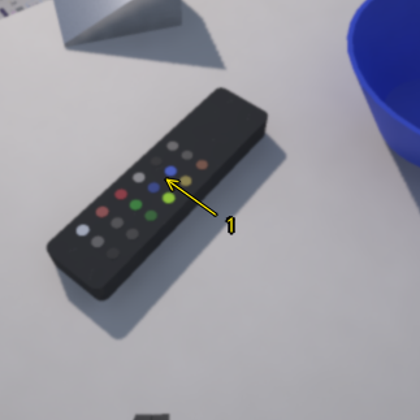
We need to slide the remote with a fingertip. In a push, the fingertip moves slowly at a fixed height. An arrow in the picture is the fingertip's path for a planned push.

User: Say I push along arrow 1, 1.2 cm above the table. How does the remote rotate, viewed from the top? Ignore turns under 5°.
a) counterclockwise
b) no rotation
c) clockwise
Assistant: b

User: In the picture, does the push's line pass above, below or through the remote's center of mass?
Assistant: Through it

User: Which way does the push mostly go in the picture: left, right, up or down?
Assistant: left

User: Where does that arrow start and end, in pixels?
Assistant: From (215, 214) to (166, 179)
